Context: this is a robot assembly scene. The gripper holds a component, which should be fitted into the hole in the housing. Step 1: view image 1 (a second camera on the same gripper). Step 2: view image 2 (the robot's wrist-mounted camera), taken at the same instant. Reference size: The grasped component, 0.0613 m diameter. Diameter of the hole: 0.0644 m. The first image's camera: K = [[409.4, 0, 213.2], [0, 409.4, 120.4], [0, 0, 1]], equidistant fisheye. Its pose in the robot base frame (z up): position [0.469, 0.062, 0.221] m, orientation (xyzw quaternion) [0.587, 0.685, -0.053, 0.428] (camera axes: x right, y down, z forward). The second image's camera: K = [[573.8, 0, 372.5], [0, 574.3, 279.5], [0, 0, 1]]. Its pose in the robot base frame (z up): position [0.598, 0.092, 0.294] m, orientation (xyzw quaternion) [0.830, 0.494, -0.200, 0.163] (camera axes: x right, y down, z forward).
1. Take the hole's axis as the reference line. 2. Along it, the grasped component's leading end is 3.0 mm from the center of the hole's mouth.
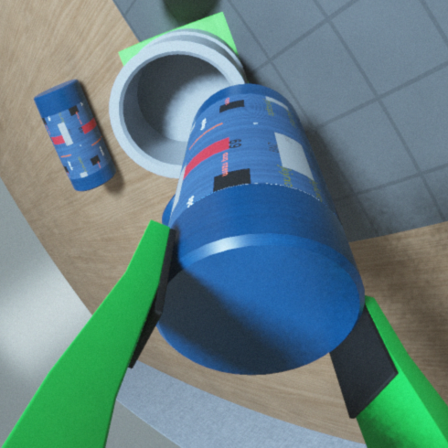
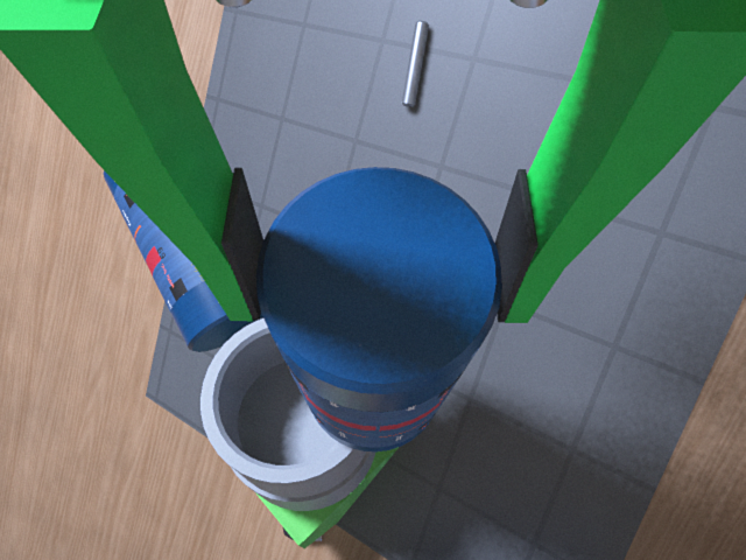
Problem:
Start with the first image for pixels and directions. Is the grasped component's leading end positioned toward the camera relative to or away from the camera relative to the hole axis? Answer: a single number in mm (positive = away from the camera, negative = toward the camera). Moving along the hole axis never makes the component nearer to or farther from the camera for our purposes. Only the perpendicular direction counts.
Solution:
11
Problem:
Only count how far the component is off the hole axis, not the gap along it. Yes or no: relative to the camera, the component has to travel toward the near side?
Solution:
Yes
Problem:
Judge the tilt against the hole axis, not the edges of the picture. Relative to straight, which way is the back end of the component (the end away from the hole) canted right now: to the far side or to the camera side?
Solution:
Far side
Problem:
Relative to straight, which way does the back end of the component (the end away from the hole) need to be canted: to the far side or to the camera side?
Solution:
Camera side
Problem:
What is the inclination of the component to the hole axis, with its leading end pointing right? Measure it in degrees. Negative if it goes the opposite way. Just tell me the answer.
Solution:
1
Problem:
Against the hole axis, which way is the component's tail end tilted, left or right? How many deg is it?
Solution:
Left, 1 degree
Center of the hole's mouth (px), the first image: (178, 112)
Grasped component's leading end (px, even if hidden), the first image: (246, 135)
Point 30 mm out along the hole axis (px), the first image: (173, 128)
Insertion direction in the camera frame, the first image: [0.01, -0.28, 0.96]
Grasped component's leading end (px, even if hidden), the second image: (373, 382)
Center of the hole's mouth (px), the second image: (287, 392)
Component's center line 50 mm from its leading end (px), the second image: (375, 353)
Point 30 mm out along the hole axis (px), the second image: (278, 370)
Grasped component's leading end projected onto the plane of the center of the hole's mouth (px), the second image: (373, 384)
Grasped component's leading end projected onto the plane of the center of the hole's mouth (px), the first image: (246, 134)
